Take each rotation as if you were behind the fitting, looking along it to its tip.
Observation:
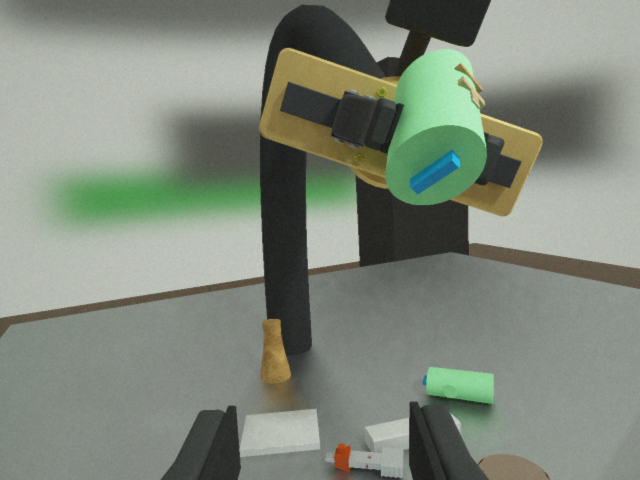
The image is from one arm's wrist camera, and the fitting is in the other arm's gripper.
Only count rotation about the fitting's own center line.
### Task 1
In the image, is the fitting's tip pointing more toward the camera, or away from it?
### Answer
toward
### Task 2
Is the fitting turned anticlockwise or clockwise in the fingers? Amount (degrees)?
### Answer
anticlockwise, 28°
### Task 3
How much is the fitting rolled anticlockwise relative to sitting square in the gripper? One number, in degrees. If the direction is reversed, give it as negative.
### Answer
28
